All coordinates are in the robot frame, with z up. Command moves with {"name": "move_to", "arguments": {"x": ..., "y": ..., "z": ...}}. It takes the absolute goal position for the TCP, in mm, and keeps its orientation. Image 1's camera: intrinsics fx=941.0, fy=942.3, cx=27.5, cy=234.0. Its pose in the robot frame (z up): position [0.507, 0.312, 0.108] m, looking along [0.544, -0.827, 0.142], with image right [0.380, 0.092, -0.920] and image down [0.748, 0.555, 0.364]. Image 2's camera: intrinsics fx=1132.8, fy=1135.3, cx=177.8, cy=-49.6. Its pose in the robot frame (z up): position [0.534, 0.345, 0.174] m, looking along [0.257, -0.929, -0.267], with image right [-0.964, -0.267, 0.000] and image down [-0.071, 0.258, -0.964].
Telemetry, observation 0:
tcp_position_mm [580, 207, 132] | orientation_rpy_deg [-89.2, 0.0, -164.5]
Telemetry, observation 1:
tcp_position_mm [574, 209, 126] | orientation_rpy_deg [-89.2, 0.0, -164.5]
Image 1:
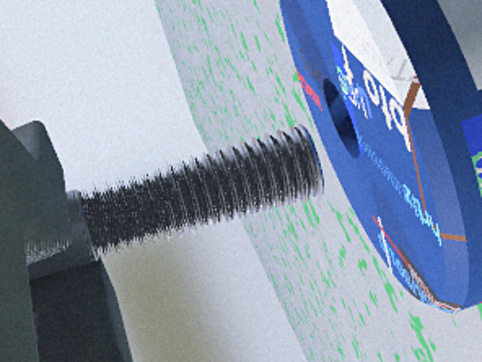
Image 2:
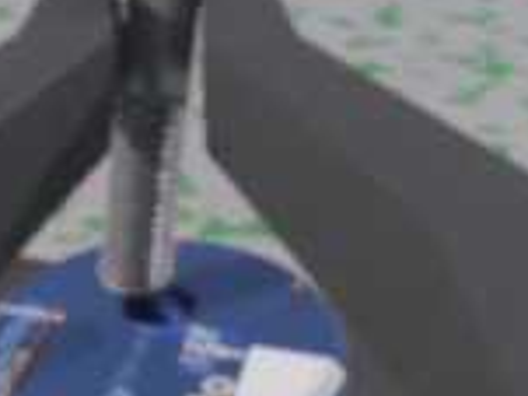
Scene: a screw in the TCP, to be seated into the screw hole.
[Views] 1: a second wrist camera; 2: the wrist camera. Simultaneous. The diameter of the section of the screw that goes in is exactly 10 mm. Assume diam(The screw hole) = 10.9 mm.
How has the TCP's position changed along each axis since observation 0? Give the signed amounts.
[-6, 2, -6]
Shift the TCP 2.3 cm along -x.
{"name": "move_to", "arguments": {"x": 551, "y": 209, "z": 126}}
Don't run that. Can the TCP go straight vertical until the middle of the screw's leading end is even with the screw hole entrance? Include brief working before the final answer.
Now at [574, 209, 126]
Move by [0, 0, -5]
x: 574 + 0 = 574
y: 209 + 0 = 209
z: 126 - 5 = 121
=> {"name": "move_to", "arguments": {"x": 574, "y": 209, "z": 121}}
